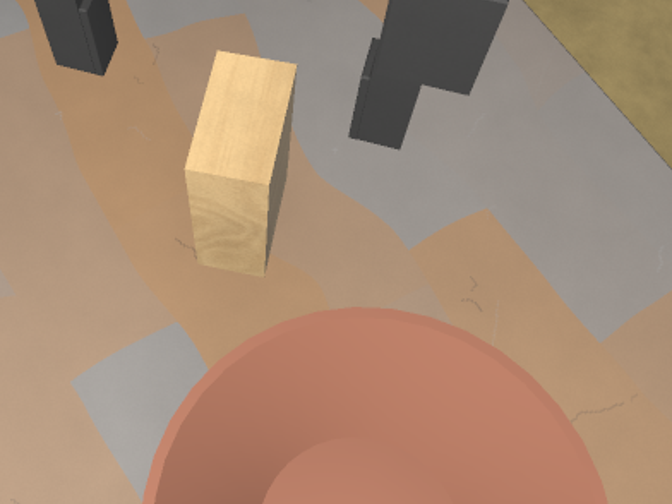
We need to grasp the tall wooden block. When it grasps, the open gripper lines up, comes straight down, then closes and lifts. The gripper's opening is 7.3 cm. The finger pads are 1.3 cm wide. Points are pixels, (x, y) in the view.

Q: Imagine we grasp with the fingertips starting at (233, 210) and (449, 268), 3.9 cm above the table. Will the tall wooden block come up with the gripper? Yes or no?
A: No
